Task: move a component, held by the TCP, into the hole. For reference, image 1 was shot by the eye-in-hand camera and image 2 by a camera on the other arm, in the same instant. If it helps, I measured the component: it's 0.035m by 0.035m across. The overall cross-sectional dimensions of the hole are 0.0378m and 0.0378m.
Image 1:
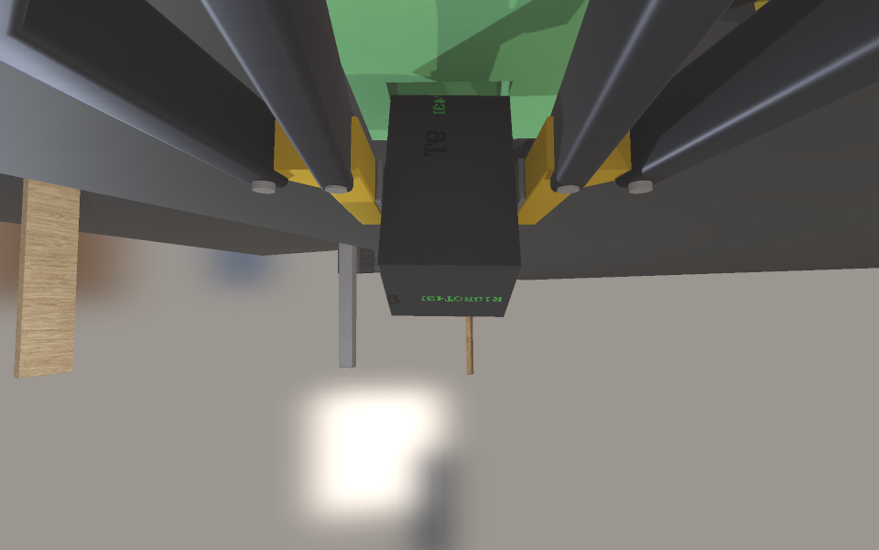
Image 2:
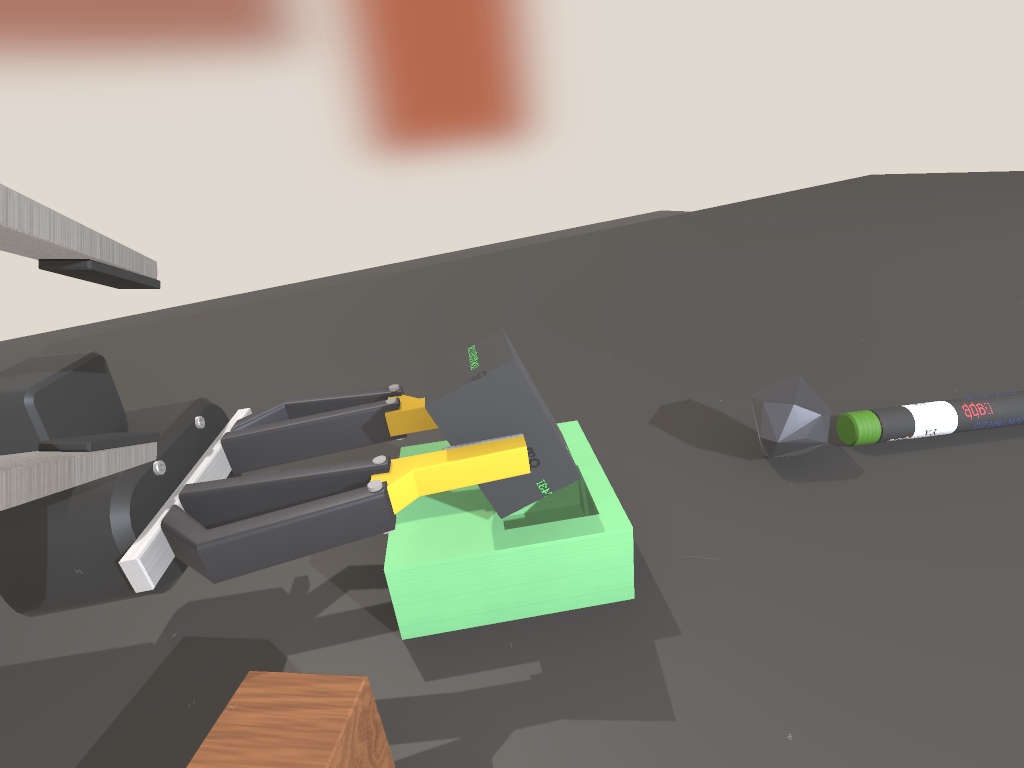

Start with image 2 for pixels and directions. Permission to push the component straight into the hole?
Not yet. Tilt the component's tail end 21 deg right and 4 deg farther from the camera, pivoting on its leading end. Move the component 3 mm right. Then guide it straight in.
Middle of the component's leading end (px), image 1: [449, 136]
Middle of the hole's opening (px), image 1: [448, 108]
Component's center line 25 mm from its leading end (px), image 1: [448, 199]
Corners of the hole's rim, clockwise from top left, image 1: [385, 82], [512, 81], [497, 129], [397, 130]
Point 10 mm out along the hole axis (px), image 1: [448, 137]
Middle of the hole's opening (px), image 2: [544, 494]
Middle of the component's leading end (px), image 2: [533, 474]
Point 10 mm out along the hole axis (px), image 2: [542, 474]
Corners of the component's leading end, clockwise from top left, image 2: [492, 470], [562, 434], [581, 478], [501, 519]
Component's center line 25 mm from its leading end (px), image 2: [505, 428]
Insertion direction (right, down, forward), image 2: [0.11, 0.91, 0.40]
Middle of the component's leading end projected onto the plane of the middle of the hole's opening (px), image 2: [536, 495]
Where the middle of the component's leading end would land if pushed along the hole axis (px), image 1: [448, 104]
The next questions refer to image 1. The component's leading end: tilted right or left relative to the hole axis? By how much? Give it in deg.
1 deg right
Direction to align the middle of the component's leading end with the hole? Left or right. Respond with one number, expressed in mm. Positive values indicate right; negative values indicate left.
0
